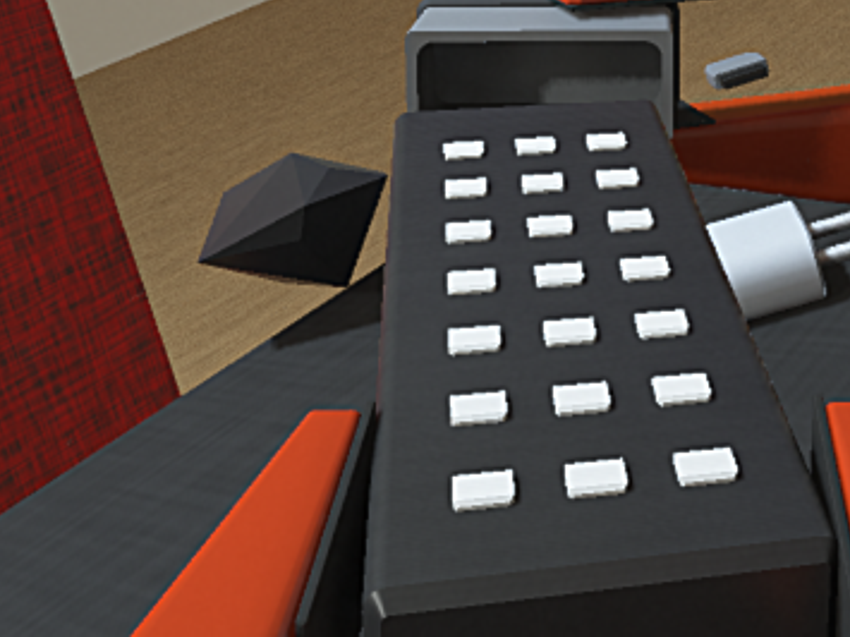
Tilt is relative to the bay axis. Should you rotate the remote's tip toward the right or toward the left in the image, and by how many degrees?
Toward the right, 10°

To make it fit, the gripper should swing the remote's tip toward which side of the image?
Right

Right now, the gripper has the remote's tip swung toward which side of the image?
Left

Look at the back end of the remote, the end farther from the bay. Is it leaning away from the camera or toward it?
Away

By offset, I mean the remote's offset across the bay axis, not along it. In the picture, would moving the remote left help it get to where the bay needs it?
Yes

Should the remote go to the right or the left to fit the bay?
It should go to the left.

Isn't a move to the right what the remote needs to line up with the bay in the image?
No

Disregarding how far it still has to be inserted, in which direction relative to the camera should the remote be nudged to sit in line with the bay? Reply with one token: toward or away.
toward

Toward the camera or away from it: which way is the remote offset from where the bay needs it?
Away

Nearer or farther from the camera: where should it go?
nearer
